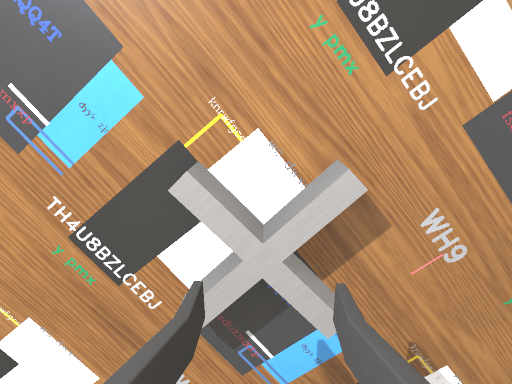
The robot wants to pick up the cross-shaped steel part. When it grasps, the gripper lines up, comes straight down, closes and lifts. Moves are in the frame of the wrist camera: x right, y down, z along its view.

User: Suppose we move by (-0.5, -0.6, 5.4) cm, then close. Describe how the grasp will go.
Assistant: The fingers miss it, and close on air.

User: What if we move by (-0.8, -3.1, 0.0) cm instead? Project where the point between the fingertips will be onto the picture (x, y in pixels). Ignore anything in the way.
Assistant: (253, 238)

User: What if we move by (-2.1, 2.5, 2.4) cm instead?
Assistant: (230, 329)
